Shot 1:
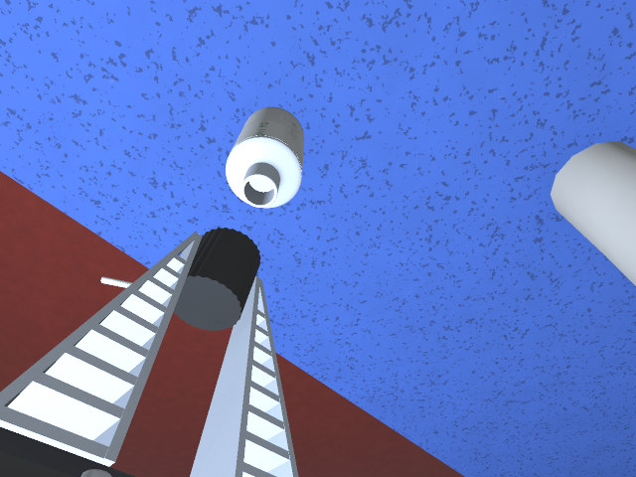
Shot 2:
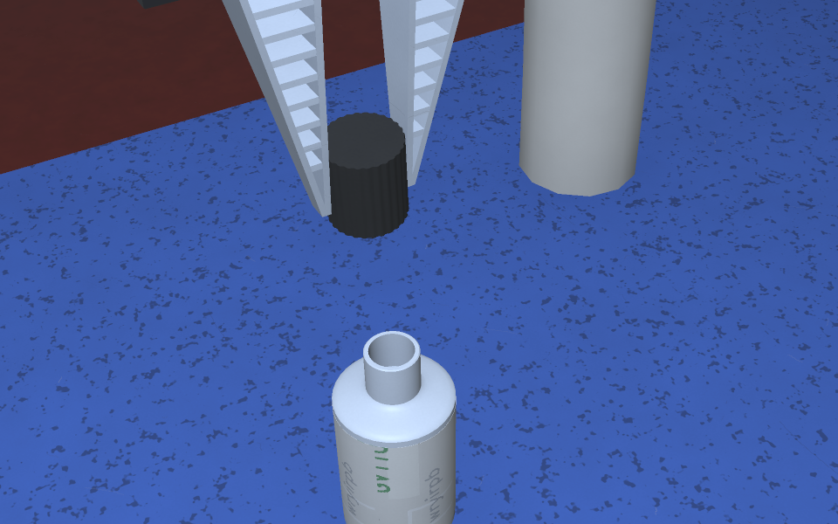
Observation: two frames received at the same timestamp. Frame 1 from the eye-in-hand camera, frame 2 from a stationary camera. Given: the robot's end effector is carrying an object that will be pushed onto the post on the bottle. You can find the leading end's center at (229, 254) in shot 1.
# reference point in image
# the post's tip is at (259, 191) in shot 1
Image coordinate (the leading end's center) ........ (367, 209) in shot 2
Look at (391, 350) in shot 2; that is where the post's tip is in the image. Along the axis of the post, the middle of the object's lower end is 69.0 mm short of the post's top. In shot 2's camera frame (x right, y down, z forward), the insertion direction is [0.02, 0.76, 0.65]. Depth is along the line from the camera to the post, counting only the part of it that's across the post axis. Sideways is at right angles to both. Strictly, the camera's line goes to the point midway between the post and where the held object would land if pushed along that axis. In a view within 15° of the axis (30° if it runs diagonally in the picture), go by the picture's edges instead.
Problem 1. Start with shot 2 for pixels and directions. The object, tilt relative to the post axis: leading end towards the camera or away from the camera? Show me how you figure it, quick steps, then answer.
If it were straight, the object would be seen about 52° from end-on
It's seen about 46° from end-on
Its rear end leans 52 - 46 = 6° towards the camera, so its leading end points away from the camera
Final answer: Away
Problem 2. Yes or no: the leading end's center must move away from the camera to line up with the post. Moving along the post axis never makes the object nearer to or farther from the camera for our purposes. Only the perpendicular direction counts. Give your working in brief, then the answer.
Shot 2: leading end at (367, 209), post at (391, 350)
Shot 1: leading end at (229, 254), post at (259, 191)
Let g be the gap along the axis, d the offset away from shot 2's camera, and s the offset to the right in shot 2
s ≈ -5.6 mm
In shot 2 it looks 47.1 mm out along the axis: 0.71 g + 0.71 d + 0.01 s = 47.1
In shot 1 it looks 29.0 mm out along the axis: 0.46 g - 0.53 d + 0.71 s = 29.0
Solving: g = 68.9 mm, d = -2.4 mm
Final answer: Yes
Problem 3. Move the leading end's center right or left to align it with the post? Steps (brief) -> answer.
Leading end at (367, 209), post at (391, 350)
Gap along the axis ≈ 69.0 mm
Pushed straight on, it lands at (377, 355)
Its miss has a component of 14.8 px left
Scale that way ≈ 2.67 px/mm
Offset = 14.8 / 2.67 = 5.5 mm
Final answer: Right
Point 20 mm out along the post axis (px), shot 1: (254, 208)
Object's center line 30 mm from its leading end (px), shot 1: (204, 304)
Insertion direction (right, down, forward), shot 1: [-0.01, -0.57, 0.82]
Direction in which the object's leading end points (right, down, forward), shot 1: [0.10, -0.58, 0.81]
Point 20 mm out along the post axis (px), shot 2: (389, 311)
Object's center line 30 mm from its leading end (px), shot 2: (361, 140)
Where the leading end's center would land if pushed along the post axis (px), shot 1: (251, 184)
